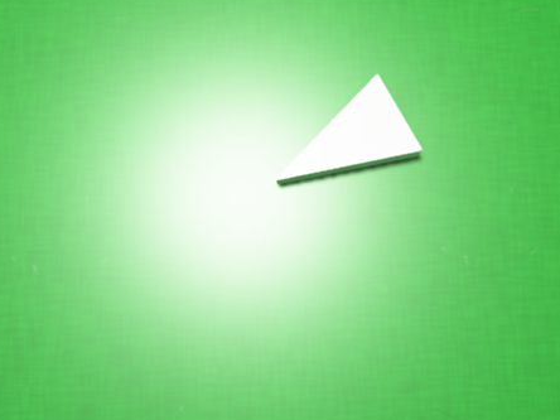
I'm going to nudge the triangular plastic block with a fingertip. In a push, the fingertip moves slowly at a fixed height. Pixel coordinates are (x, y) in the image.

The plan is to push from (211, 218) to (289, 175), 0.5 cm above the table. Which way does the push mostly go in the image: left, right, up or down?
right

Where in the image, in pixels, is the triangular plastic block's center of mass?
(357, 137)

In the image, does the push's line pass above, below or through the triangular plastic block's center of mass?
Through it

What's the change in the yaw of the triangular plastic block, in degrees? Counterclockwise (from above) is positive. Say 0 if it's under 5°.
0
